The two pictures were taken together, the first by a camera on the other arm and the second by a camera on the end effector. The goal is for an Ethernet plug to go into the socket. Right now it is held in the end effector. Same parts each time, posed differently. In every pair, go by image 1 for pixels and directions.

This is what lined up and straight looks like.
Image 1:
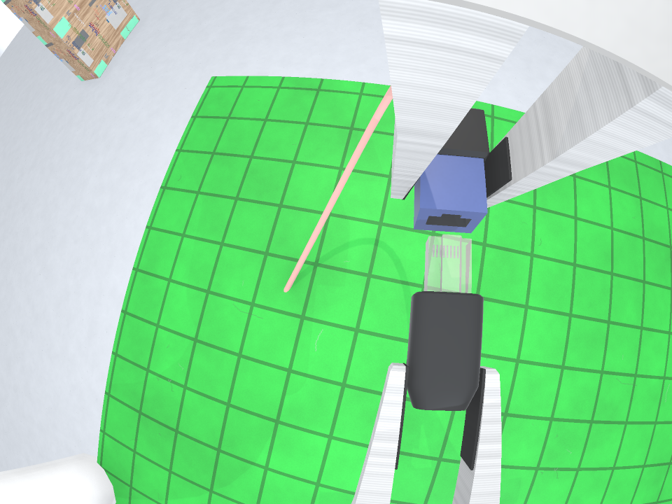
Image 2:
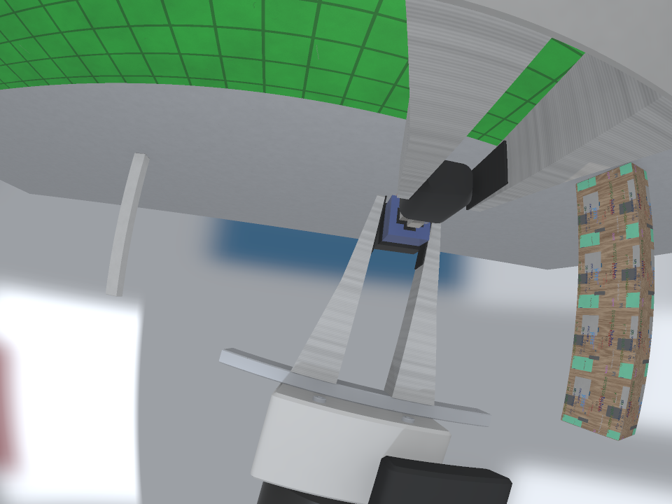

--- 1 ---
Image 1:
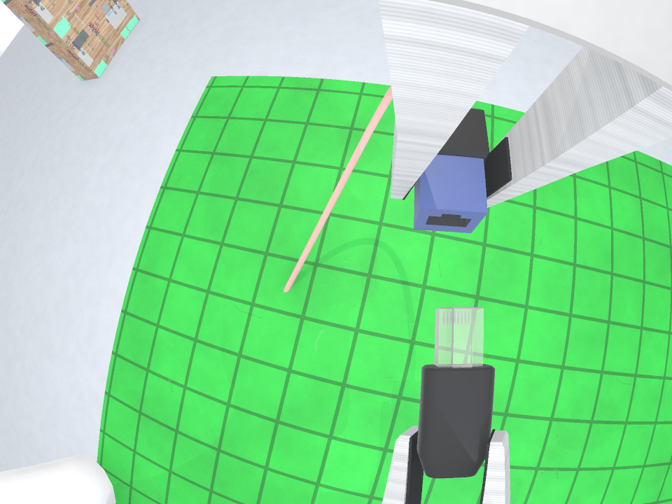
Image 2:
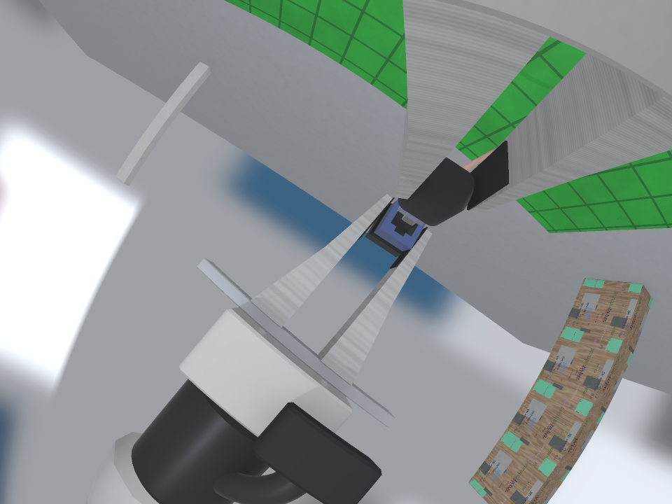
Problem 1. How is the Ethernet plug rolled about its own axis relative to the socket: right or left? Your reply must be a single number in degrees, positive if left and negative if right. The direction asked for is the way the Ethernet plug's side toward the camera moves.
1

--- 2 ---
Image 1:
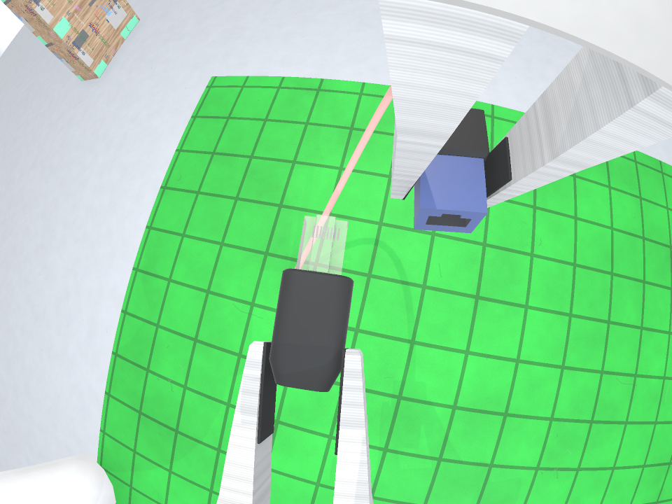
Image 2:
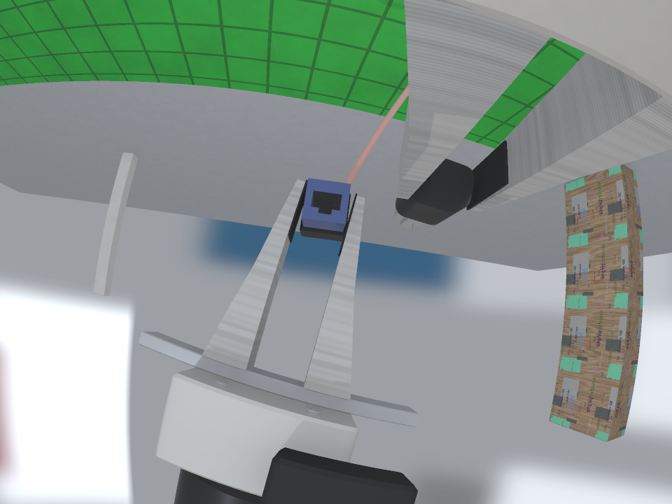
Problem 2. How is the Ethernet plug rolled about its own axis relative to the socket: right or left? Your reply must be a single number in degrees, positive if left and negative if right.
-7

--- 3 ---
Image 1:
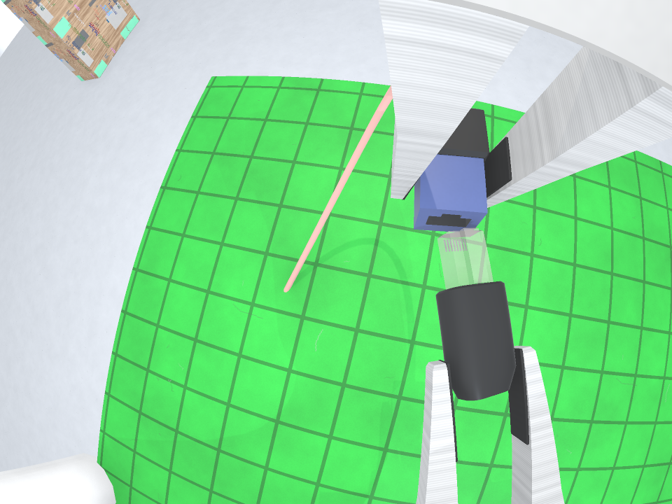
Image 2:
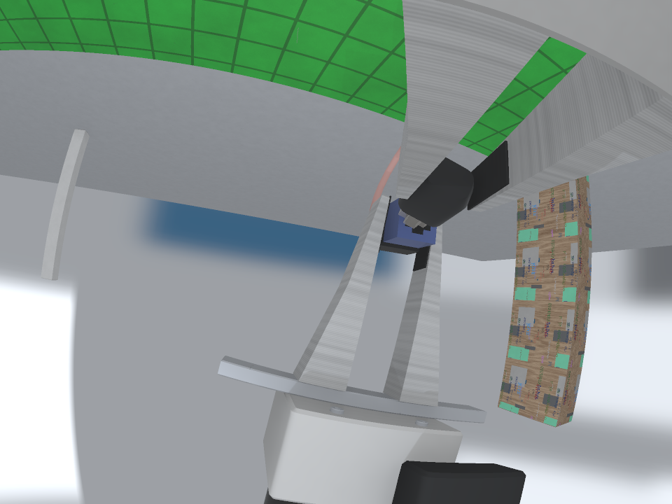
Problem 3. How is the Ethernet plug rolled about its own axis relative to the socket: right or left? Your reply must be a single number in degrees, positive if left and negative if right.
-20
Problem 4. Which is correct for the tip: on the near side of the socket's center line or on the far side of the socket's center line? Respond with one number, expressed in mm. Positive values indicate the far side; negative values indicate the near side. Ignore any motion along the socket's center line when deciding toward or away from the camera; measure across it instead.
2.1

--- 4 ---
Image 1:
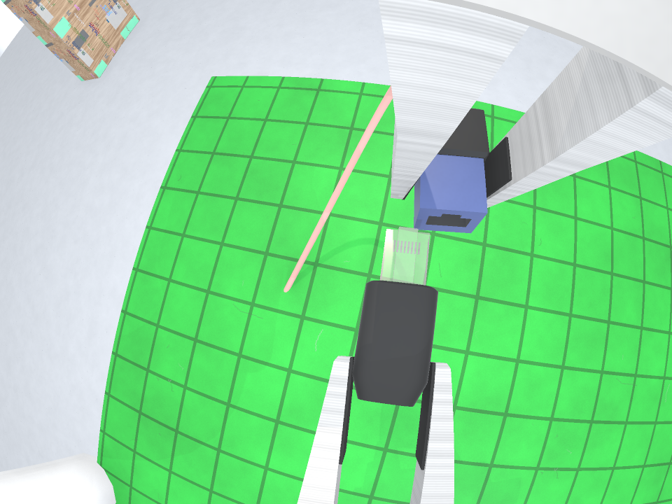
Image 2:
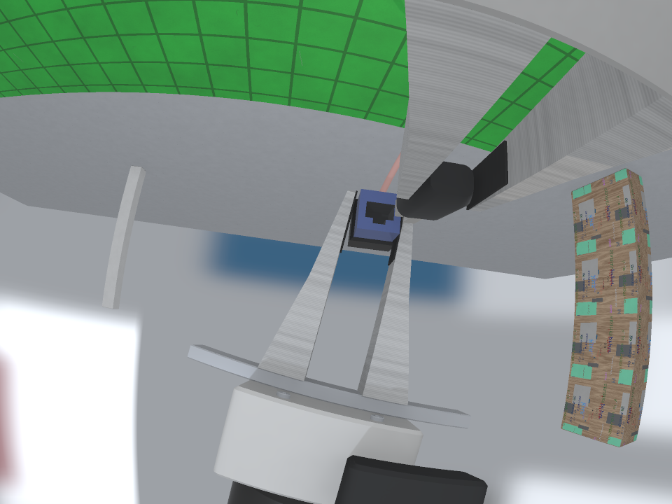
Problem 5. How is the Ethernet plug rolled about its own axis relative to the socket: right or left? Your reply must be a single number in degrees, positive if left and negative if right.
3
